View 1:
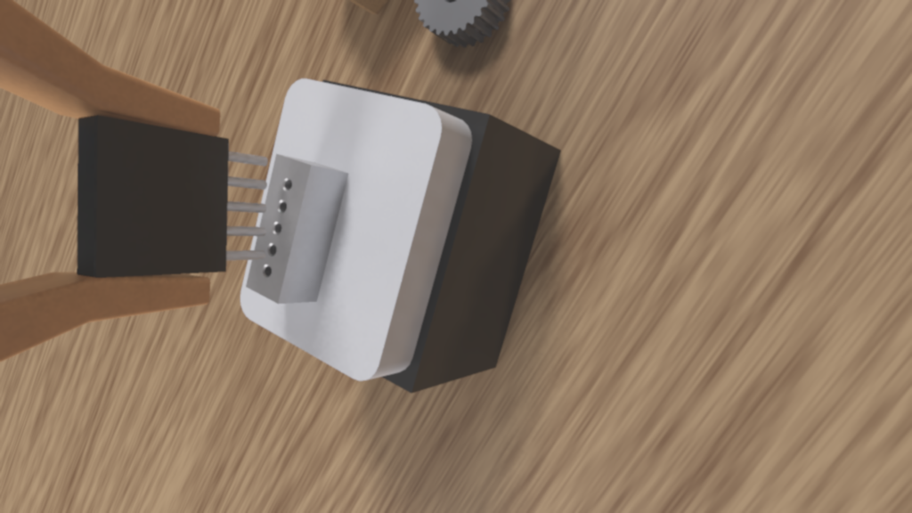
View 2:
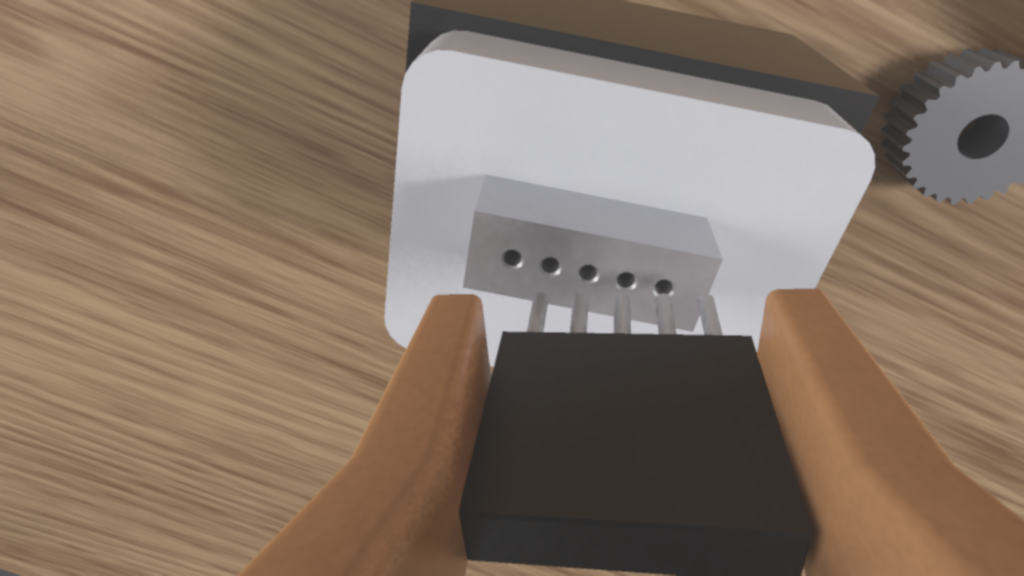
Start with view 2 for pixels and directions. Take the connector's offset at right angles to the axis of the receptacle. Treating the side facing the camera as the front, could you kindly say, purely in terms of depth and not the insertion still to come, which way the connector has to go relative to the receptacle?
Toward the front
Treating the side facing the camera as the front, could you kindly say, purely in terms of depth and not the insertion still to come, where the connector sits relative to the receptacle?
Behind it
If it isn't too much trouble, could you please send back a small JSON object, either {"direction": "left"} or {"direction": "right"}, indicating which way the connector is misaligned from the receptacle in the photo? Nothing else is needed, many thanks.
{"direction": "right"}
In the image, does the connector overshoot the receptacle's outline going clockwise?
No.
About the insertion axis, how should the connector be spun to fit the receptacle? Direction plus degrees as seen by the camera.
CW 14.1°
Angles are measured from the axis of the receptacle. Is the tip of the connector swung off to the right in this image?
Yes.
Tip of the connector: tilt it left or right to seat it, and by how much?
Left by 2.5°
